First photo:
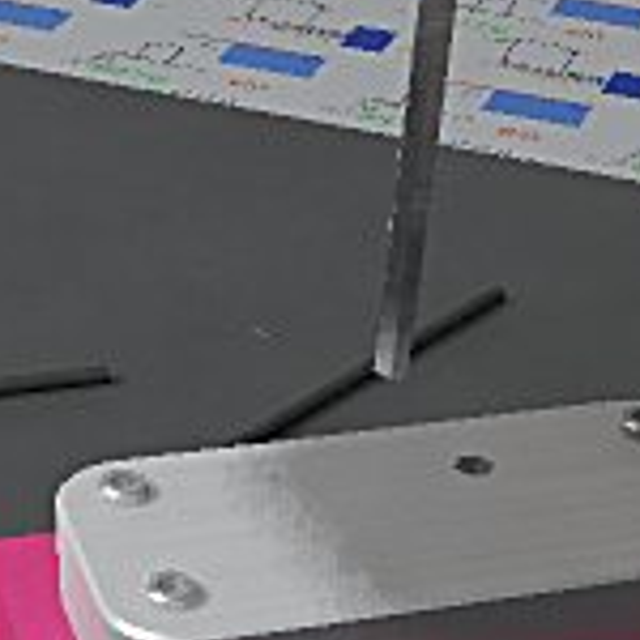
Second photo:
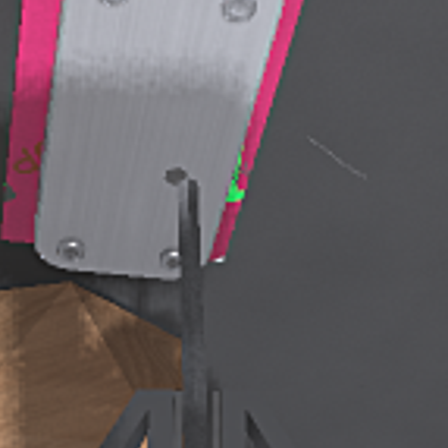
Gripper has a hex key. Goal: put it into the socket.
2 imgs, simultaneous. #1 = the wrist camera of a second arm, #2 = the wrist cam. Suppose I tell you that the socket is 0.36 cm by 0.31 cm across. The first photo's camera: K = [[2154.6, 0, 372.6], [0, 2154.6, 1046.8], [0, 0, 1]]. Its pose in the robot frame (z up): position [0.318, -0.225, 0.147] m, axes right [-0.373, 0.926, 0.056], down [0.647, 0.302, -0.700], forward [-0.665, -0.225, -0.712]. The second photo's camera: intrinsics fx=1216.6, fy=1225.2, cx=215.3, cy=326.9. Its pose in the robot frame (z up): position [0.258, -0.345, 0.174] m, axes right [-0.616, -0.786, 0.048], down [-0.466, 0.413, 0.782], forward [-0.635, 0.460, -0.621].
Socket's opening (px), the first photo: (474,465)
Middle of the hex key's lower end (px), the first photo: (390,370)
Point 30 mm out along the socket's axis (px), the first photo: (510,101)
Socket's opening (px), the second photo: (176,176)
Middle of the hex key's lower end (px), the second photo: (187,184)
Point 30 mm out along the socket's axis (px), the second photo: (183,351)
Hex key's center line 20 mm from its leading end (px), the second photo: (191,313)
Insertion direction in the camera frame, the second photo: [-0.05, -0.78, 0.62]
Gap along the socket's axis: 9.7 mm
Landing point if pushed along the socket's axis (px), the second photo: (185,132)
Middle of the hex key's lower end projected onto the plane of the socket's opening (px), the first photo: (383,479)
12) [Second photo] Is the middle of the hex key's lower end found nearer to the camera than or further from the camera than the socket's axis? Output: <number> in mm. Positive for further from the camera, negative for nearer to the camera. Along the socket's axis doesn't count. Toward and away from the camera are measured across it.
-8.0
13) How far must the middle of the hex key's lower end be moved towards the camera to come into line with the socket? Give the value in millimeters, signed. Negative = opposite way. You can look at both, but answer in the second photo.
-8.0
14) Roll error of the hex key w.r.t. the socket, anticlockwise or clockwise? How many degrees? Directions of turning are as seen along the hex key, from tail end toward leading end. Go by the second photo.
Can't tell exactly from this view: somewhere between 1° anticlockwise and 34° anticlockwise. I'd look again from closer, or from another side.
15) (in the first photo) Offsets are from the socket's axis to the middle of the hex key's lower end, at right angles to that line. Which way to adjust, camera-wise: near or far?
Far.
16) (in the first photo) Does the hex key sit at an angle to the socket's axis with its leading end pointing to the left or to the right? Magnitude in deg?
3° left
